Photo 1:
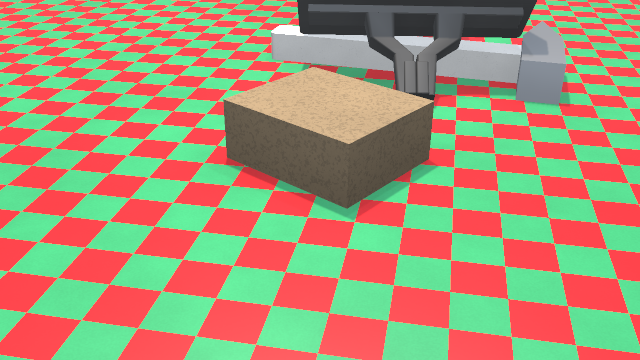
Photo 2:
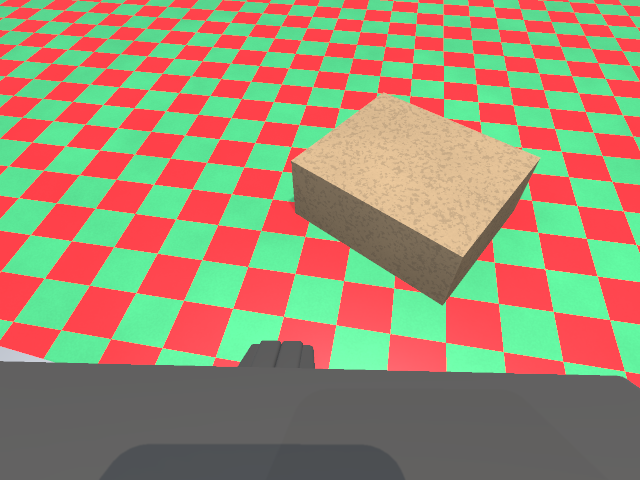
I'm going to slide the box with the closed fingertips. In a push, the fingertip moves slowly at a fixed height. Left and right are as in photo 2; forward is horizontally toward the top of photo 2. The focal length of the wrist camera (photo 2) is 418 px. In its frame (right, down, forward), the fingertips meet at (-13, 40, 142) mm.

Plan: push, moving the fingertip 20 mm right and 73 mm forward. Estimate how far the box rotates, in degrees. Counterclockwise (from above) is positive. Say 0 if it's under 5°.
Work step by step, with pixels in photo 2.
The push goes from (281, 357) to (336, 203).
In photo 2, it goes mostly up.
The center of mass is at (409, 187). Projected to the push's height, it's at (406, 204).
The push's line passes left of the center of mass.
Pushing up, left of the center of mass, turns it clockwise.
Answer: -20

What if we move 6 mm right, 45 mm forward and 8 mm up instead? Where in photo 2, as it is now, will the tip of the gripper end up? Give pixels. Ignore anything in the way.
(302, 239)
